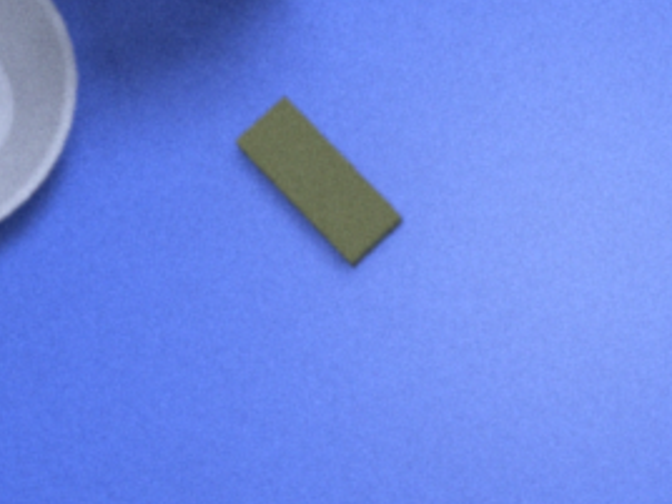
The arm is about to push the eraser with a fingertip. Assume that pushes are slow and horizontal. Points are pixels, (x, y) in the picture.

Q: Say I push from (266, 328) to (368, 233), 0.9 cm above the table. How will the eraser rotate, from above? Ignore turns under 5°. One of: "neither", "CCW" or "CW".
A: CCW
